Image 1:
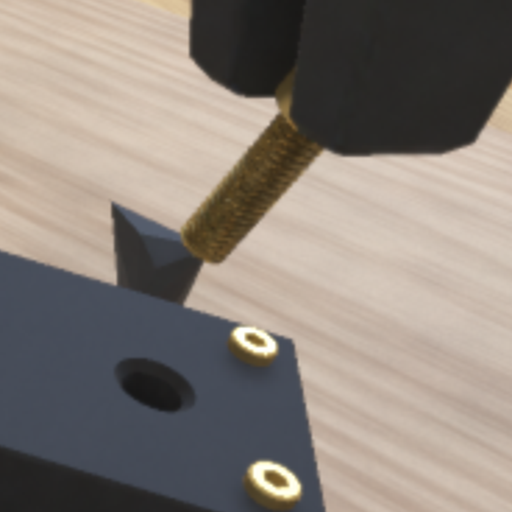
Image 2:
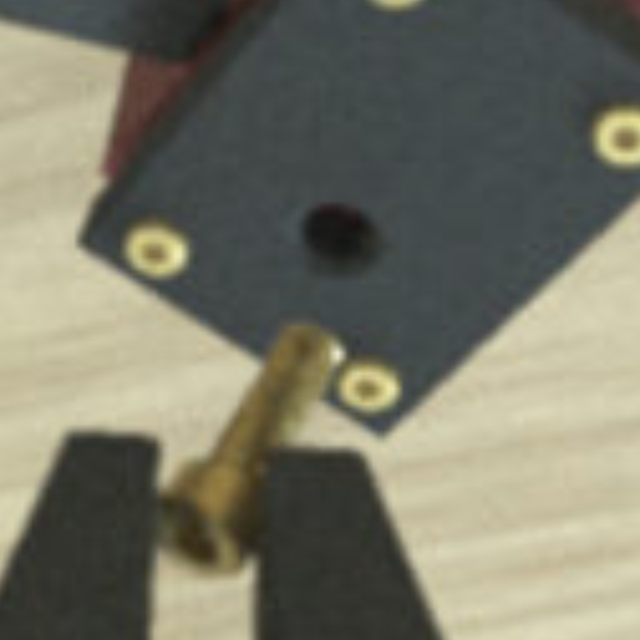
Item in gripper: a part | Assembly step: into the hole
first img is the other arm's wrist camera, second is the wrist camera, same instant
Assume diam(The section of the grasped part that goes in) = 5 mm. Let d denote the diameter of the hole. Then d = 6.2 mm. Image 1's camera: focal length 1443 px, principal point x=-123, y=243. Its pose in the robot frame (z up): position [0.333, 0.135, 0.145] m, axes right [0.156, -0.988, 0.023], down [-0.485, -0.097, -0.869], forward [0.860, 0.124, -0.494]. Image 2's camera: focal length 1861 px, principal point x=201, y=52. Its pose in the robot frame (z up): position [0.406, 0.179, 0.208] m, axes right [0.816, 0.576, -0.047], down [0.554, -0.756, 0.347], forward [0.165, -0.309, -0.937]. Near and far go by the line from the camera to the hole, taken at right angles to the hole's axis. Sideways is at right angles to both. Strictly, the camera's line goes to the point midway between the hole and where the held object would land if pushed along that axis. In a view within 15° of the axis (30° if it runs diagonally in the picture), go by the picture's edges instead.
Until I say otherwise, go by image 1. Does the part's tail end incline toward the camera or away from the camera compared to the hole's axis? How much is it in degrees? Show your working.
If it were straight, the part would be seen about 64° from end-on
It's seen about 58° from end-on
Its tail end leans 64 - 58 = 6° toward the camera, so its tip points away from the camera
So: Toward, 6°

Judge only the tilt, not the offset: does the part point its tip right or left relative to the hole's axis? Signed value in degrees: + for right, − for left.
-15

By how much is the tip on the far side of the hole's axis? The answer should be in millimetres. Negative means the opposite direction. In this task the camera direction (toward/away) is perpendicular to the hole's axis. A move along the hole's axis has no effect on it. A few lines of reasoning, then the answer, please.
Image 1: tip at x=201, y=244, hole at x=155, y=384
Image 2: tip at x=311, y=347, hole at x=334, y=239
Let g be the gap along the axis, d the offset away from image 1's camera, and s the offset to the right in image 1
s ≈ -1.3 mm
In image 1 it looks 13.2 mm out along the axis: 0.85 g + 0.53 d = 13.2
In image 2 it looks -0.1 mm across the axis (right is positive): 0.76 d - 0.65 s = -0.1
Solving: g = 16.3 mm, d = -1.2 mm
So: -1.2
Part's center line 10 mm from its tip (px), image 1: x=267, y=169
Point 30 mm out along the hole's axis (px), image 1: x=276, y=113
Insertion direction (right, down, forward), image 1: [-0.25, 0.82, 0.51]
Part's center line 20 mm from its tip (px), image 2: x=199, y=535
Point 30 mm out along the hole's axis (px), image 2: x=285, y=490
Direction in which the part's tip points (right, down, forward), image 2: [0.43, -0.54, 0.72]
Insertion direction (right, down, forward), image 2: [0.18, -0.51, 0.84]
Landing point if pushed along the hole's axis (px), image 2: x=336, y=222
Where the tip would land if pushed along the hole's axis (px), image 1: x=139, y=385
